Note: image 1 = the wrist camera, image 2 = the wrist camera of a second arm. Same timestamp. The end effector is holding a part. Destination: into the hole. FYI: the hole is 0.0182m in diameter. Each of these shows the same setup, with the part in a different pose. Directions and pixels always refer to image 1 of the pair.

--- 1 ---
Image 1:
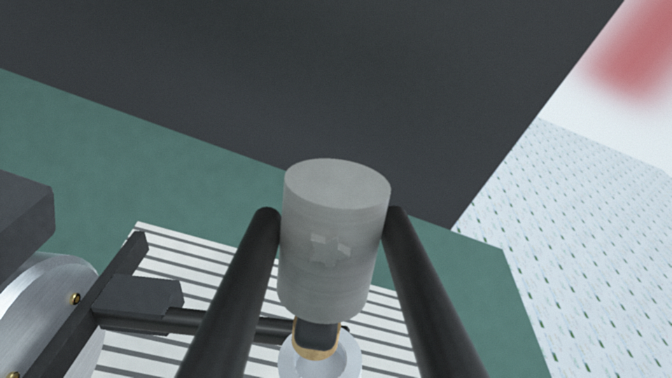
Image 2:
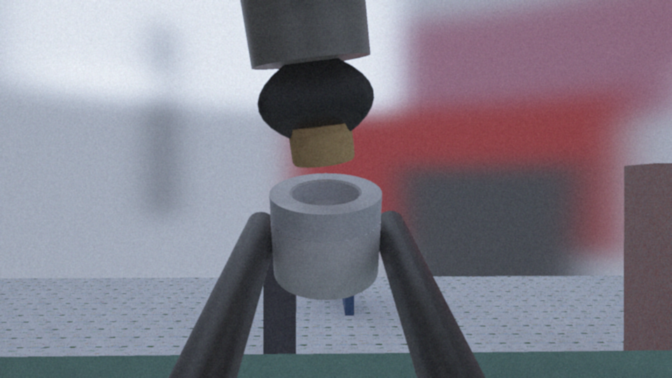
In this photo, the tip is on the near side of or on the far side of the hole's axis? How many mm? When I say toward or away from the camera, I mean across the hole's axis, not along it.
far side, 0.6 mm

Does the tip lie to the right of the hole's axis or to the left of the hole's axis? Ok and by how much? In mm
left, 1.6 mm

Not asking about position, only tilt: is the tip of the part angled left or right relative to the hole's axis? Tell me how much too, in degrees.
left, 8°

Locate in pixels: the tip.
[314, 341]

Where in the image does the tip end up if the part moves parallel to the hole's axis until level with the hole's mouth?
[315, 357]

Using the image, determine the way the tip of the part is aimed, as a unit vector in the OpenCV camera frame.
[-0.12, 0.87, 0.47]

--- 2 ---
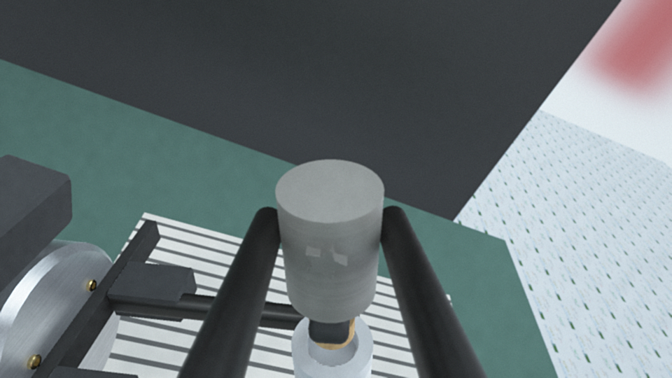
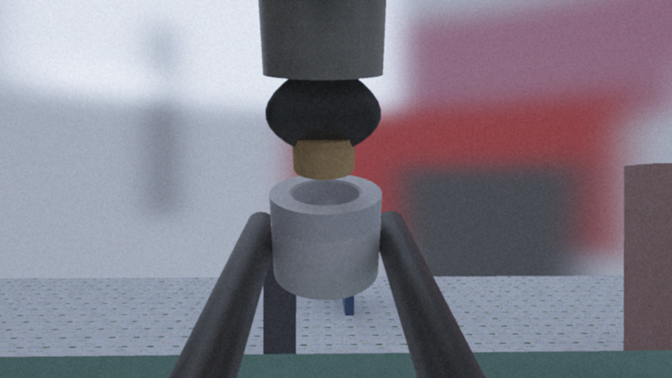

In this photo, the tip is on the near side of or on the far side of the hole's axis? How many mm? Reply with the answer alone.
far side, 0.4 mm

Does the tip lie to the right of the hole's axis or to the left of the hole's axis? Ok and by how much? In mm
0.0 mm

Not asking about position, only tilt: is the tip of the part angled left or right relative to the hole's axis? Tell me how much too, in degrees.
0°

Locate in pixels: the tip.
[332, 330]

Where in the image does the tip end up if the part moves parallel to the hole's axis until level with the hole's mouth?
[332, 340]

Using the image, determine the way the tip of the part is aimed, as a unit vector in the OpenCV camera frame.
[0.01, 0.81, 0.58]

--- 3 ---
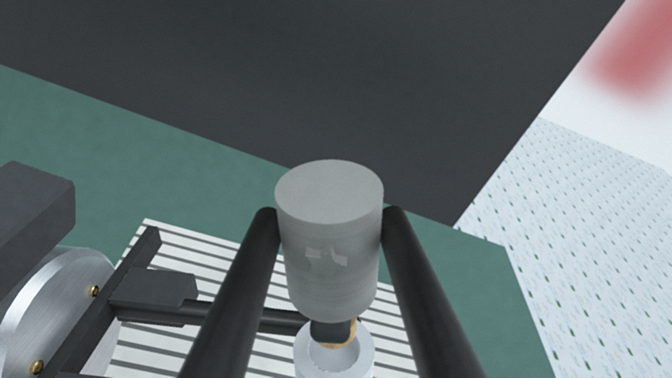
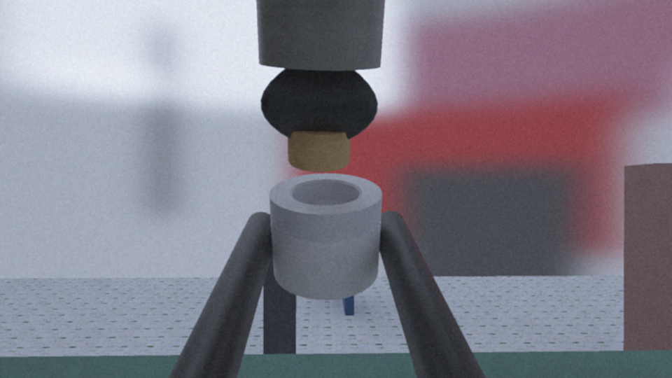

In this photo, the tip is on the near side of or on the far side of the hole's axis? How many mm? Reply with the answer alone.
far side, 1.7 mm

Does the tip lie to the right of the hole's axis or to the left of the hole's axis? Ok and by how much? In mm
0.0 mm

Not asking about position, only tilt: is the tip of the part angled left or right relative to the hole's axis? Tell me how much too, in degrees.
right, 1°

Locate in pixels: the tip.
[333, 329]

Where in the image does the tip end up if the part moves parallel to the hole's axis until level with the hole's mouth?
[333, 343]

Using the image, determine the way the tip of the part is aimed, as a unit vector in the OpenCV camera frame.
[0.02, 0.81, 0.59]

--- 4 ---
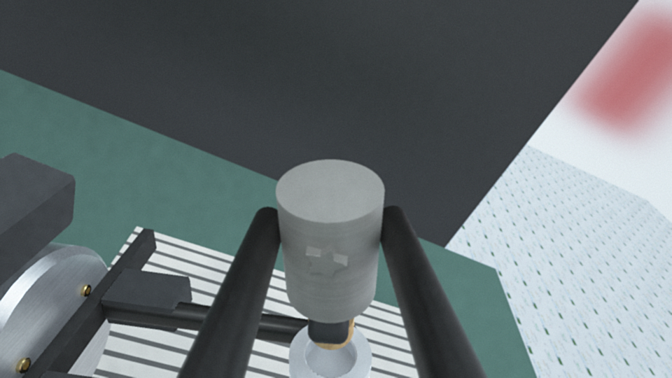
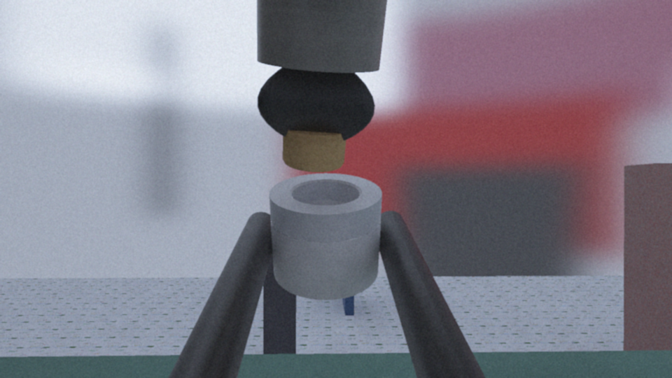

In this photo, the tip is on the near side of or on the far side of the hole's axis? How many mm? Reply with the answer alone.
far side, 3.2 mm

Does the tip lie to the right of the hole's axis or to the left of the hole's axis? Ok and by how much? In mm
left, 0.2 mm

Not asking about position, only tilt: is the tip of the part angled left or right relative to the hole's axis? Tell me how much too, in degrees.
right, 2°

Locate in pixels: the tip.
[331, 330]

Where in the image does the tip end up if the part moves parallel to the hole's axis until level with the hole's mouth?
[330, 345]

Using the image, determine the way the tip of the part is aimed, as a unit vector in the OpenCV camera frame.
[0.00, 0.81, 0.58]
